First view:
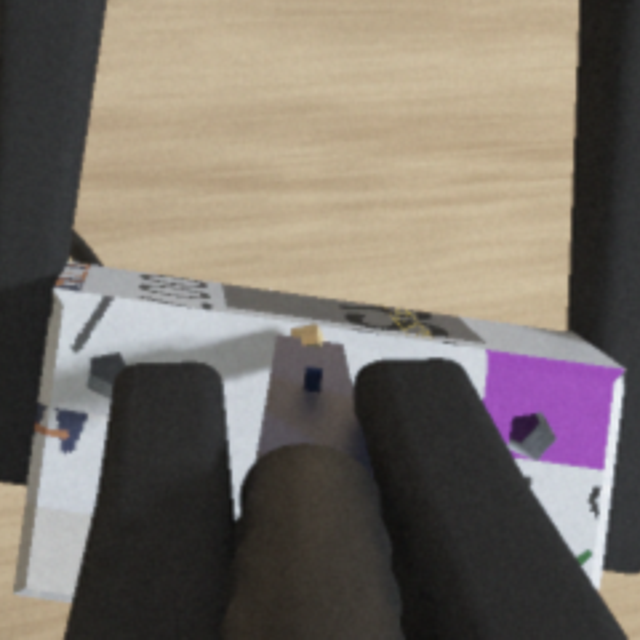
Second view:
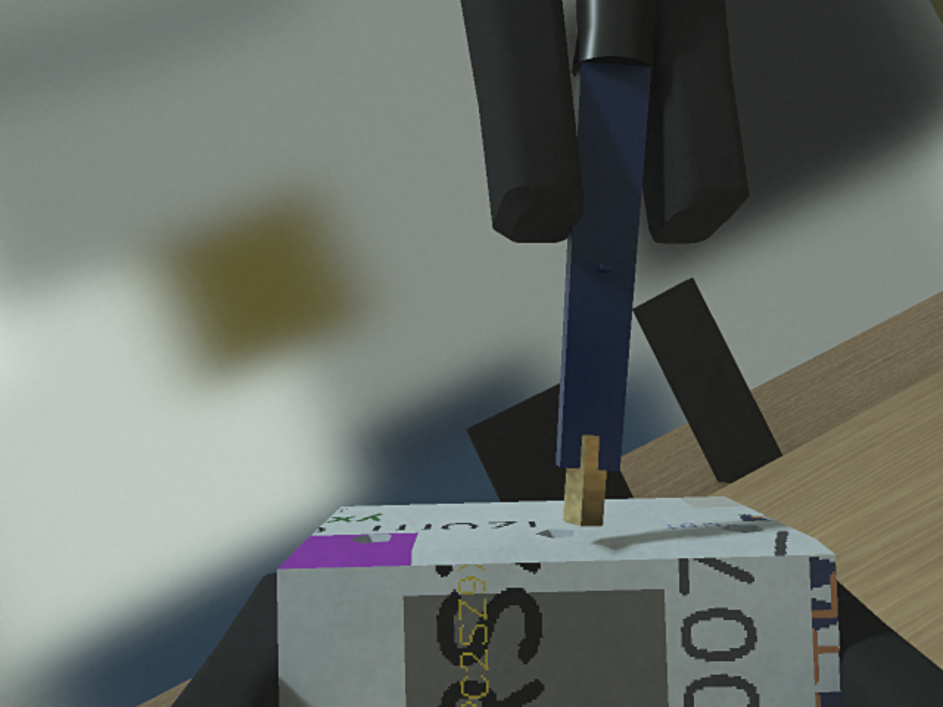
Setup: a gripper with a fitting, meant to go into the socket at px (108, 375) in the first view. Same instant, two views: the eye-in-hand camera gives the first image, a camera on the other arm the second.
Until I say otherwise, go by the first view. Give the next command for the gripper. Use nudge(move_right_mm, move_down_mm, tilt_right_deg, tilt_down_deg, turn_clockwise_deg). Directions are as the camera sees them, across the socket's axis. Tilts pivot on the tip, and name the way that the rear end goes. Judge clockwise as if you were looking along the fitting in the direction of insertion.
nudge(-16.8, 3.2, 6, 1, 1)
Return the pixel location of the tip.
[307, 343]
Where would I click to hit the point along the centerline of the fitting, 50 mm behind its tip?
[311, 567]
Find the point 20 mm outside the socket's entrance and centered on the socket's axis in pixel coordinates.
[94, 444]
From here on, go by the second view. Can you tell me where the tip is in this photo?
[583, 523]
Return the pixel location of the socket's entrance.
[743, 528]
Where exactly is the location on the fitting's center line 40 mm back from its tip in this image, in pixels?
[611, 84]
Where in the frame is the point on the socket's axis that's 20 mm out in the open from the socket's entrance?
[734, 322]
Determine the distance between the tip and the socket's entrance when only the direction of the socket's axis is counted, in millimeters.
2.0 mm
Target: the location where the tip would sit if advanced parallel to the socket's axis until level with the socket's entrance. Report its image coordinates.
[584, 545]
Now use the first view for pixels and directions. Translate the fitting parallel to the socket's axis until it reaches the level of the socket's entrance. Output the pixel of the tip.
[305, 338]
